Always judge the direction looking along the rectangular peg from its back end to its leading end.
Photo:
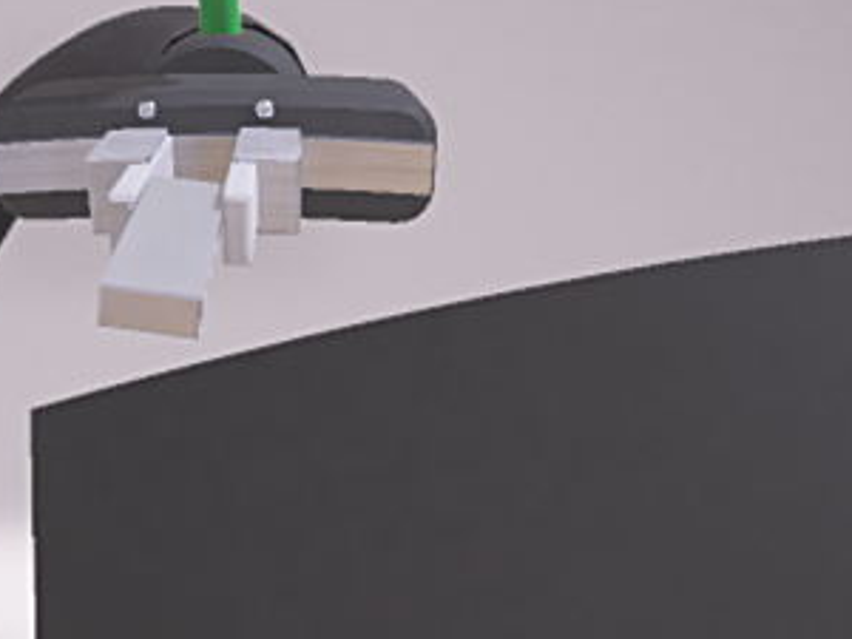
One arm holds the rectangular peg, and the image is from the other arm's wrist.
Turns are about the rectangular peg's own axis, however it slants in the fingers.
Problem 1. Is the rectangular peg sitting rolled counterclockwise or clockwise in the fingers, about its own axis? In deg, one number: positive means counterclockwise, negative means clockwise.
8.4

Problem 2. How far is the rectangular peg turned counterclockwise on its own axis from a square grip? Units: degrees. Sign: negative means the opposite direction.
8.4

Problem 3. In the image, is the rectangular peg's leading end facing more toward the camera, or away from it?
toward
